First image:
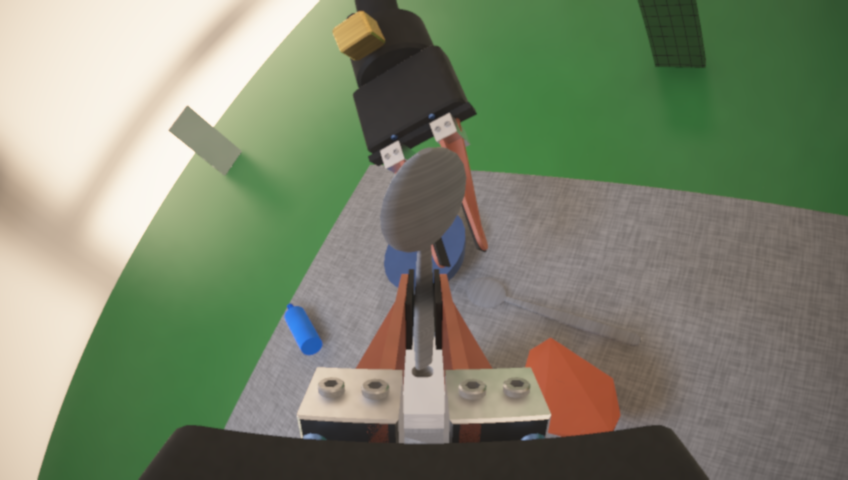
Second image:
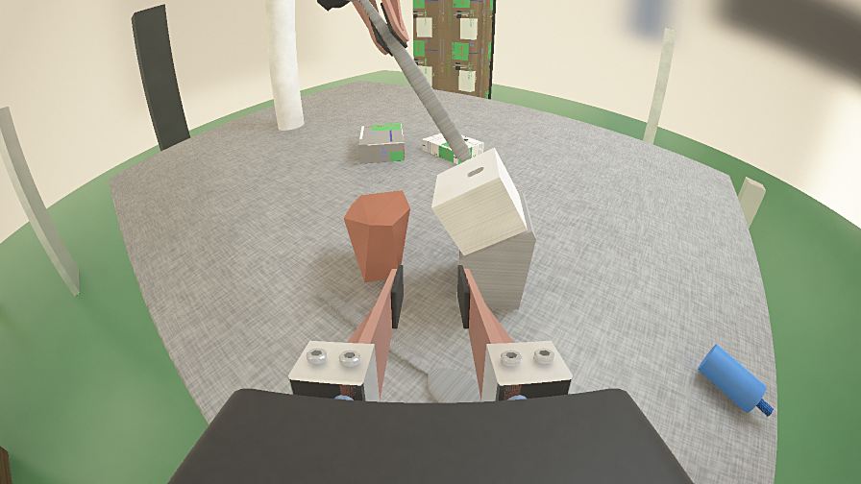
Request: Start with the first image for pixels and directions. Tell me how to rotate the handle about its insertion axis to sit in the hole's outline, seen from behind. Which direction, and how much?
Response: Clockwise, 31 degrees
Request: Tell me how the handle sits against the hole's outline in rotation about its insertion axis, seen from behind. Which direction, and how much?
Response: Counterclockwise, 31 degrees
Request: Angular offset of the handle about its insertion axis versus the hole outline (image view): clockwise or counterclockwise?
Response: counterclockwise
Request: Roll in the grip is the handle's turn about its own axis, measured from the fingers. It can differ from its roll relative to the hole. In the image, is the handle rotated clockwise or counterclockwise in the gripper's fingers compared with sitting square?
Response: counterclockwise
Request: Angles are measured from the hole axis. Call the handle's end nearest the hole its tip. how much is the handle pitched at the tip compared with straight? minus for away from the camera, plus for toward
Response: -2°
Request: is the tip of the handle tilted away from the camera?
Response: yes
